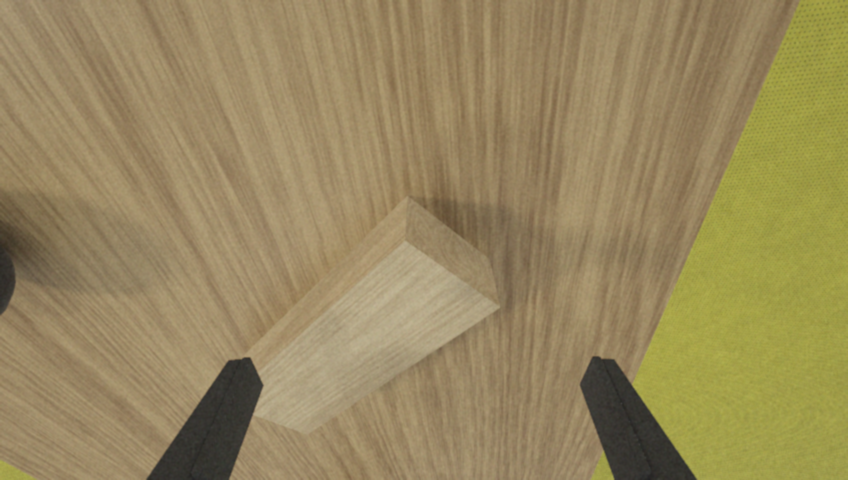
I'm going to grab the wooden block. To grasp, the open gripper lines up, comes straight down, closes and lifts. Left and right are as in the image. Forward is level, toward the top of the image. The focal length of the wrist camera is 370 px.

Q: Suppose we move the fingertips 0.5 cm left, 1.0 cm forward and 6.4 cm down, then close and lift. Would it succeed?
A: No

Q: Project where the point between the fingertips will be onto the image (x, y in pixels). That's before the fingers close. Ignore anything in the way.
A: (409, 216)

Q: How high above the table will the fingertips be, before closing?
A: 1.2 cm
